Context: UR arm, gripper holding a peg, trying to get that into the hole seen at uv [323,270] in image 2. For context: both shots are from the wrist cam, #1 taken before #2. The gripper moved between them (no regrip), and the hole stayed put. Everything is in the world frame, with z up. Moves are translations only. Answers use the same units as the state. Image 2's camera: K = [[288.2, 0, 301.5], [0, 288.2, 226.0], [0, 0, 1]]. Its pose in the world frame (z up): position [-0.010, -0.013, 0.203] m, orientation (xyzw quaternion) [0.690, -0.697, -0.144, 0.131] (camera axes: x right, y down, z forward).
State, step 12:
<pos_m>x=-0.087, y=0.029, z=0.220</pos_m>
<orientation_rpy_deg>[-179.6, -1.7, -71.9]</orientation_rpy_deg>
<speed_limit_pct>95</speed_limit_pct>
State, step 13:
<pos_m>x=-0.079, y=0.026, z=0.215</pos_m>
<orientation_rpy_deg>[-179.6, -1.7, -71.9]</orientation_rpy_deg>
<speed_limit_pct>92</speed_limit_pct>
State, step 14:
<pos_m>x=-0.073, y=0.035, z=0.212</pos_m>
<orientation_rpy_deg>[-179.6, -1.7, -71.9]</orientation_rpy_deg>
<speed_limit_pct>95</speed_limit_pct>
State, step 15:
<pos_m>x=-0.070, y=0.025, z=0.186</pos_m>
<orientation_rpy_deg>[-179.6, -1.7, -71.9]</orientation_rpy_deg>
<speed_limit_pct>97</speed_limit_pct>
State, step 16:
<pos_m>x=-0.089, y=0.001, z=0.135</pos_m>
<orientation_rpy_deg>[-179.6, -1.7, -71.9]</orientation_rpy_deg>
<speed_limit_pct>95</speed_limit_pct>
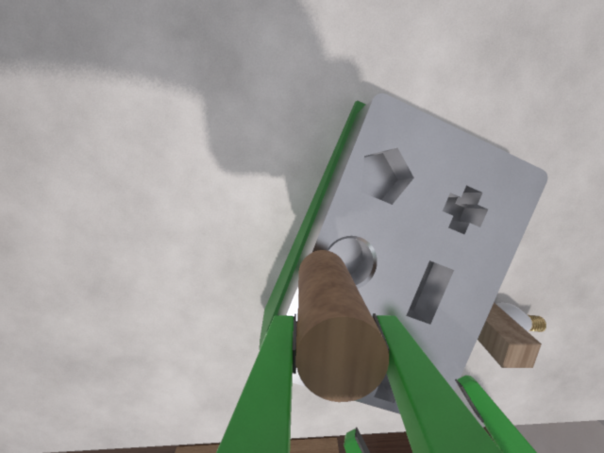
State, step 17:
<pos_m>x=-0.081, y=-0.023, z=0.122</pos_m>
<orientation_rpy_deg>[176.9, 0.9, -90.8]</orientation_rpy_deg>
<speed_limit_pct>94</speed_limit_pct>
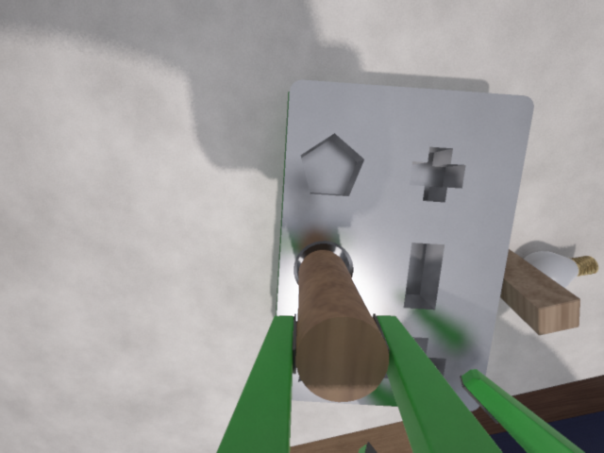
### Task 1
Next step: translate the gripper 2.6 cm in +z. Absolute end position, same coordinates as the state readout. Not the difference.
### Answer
x=-0.081, y=-0.023, z=0.148
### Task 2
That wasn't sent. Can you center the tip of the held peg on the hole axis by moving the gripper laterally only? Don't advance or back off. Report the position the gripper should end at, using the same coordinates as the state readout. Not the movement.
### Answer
x=-0.080, y=-0.024, z=0.122
